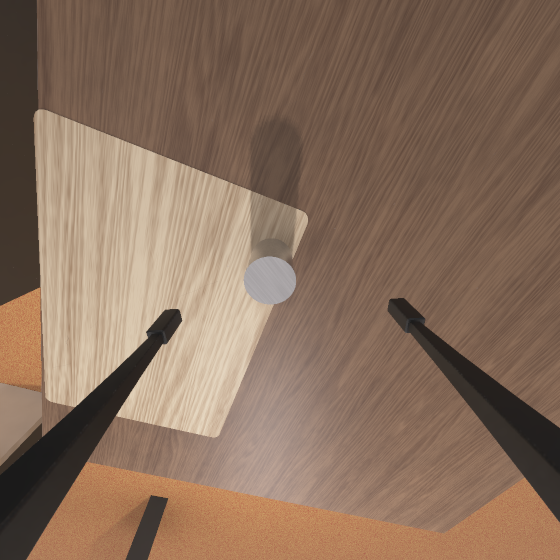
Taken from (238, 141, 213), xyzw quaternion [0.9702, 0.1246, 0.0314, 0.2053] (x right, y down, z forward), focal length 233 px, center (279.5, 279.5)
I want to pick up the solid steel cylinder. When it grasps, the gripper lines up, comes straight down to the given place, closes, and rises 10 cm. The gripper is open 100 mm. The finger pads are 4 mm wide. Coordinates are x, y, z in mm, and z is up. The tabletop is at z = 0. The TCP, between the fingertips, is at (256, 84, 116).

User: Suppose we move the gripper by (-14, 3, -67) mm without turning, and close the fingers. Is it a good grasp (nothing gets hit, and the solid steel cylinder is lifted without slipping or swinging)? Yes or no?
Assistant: No
